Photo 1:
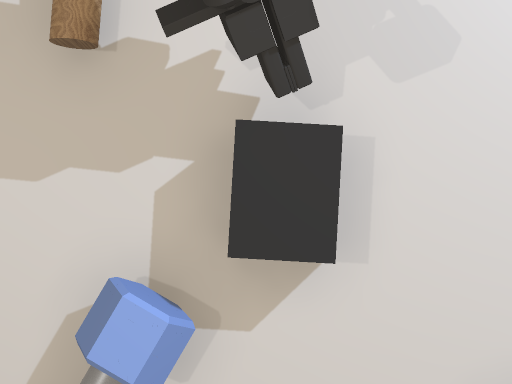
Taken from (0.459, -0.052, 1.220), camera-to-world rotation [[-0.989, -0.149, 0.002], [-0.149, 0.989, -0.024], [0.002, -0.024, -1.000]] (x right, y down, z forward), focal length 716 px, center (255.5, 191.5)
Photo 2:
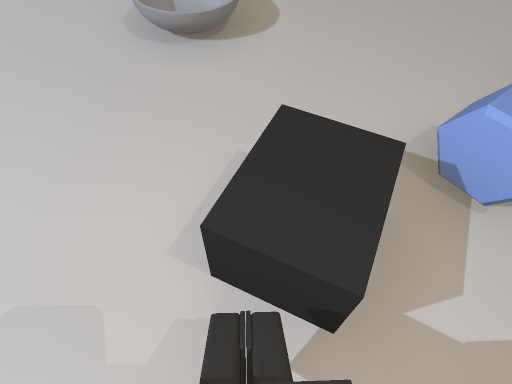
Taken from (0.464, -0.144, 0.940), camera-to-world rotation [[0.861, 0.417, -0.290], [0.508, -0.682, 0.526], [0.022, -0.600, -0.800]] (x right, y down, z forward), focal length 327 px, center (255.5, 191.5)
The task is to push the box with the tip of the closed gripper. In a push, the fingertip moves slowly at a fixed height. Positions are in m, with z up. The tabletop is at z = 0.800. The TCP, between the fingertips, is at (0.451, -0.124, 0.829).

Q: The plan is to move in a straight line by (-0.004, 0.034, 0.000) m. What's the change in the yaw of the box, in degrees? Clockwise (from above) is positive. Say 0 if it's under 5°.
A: 0

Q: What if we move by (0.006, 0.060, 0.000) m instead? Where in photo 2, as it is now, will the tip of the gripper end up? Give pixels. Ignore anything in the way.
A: (335, 215)

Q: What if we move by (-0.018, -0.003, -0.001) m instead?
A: (193, 322)

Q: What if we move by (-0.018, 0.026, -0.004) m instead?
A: (241, 256)

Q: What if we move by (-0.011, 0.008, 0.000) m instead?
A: (230, 306)

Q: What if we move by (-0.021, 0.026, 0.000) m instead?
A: (235, 248)
